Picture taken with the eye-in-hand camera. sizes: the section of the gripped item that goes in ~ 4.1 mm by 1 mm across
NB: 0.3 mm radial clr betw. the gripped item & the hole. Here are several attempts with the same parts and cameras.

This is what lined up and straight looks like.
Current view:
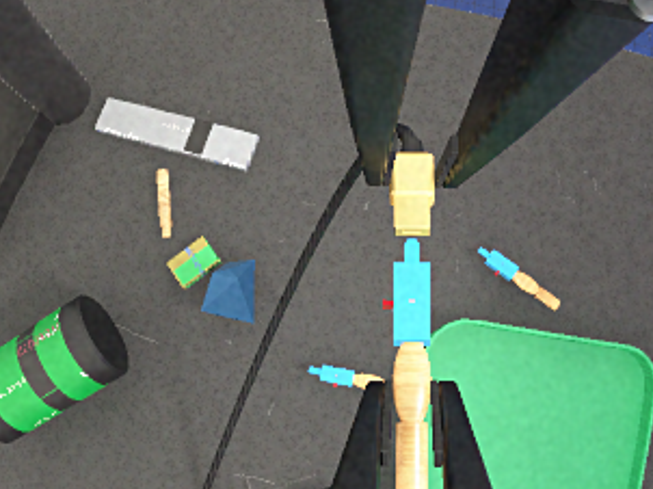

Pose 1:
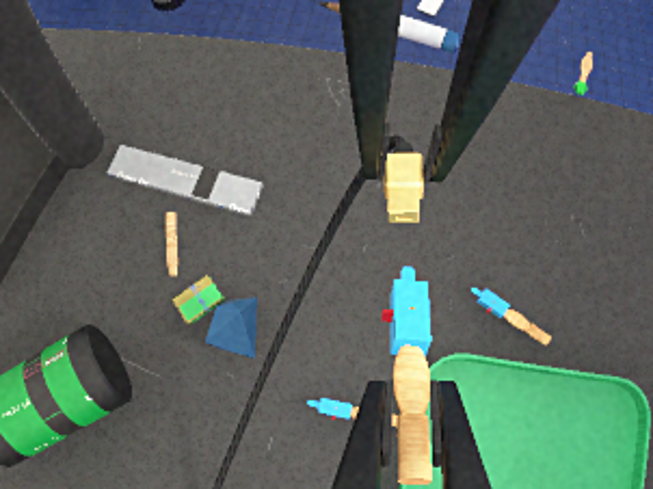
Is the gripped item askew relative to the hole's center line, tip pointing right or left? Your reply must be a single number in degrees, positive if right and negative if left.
-1
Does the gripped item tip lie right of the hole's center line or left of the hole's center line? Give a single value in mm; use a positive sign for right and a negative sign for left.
+1.2
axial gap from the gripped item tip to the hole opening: 17.7 mm

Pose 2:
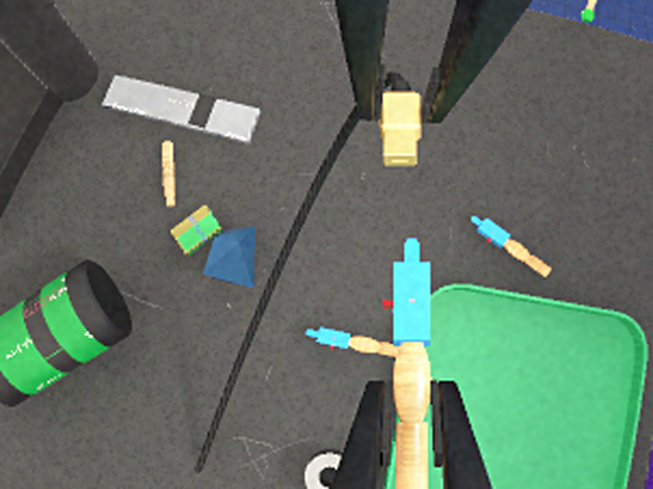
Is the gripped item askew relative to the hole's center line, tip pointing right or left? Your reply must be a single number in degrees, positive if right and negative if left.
0
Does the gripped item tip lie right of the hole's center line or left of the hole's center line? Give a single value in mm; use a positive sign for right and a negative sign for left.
+3.7
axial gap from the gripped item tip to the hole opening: 28.6 mm

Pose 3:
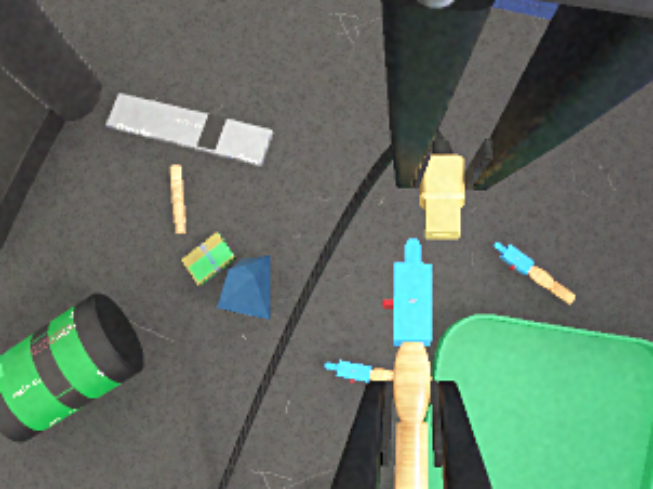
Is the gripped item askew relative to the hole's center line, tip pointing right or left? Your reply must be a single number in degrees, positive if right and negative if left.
0
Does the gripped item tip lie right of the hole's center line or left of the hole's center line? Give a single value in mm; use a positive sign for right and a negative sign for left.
-8.5
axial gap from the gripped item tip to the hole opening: 1.4 mm

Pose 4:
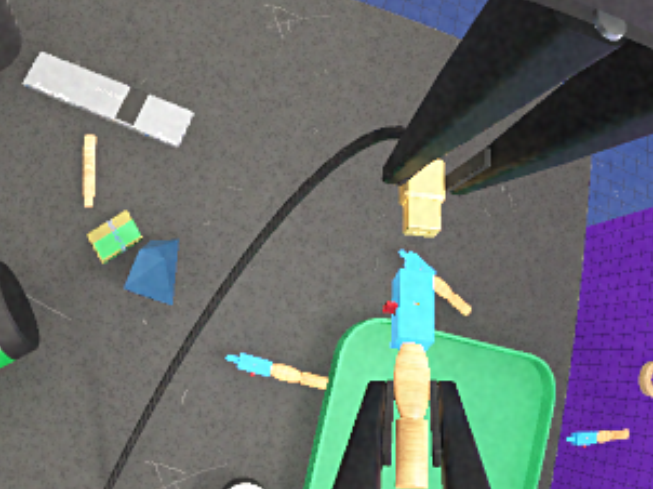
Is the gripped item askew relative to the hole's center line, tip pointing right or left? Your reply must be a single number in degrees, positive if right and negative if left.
0
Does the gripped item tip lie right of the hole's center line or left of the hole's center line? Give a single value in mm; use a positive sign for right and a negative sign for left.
-2.8
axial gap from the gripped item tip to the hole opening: 6.4 mm

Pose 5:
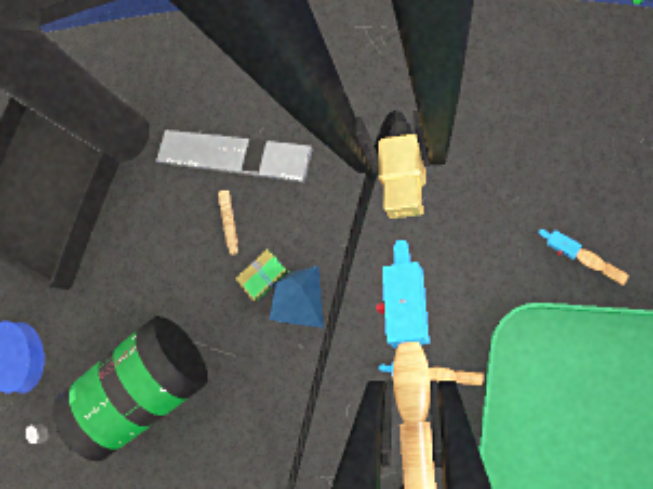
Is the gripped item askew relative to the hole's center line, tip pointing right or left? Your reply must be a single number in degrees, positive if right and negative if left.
-3
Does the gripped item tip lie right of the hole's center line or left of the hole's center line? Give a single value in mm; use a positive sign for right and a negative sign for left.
-1.0
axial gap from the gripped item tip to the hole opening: 8.3 mm

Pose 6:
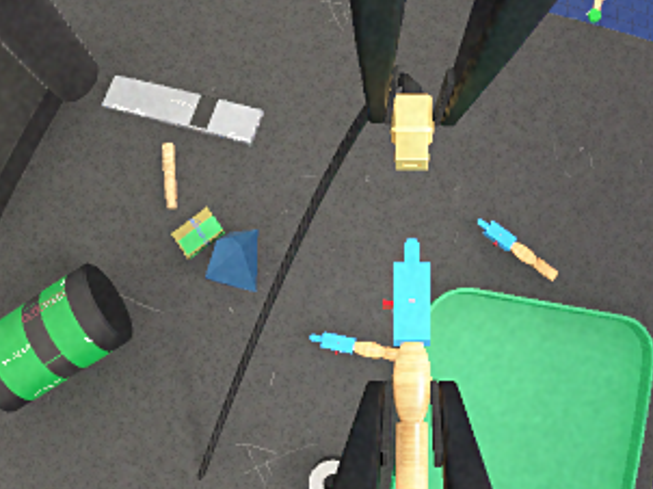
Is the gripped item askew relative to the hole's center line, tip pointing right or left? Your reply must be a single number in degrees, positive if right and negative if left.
0
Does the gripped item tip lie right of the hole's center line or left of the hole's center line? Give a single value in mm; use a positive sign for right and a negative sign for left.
+0.1
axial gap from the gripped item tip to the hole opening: 24.2 mm

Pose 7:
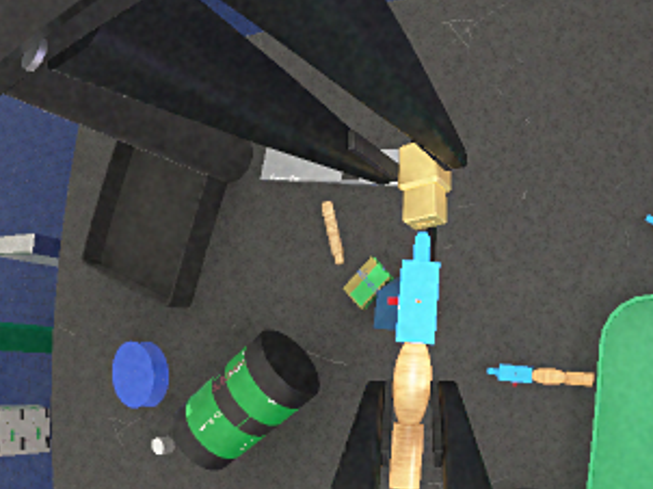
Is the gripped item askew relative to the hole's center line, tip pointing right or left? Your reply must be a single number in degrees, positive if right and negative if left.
+4
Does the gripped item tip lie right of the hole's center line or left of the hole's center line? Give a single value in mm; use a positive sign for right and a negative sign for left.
-0.6
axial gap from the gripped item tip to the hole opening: 2.4 mm
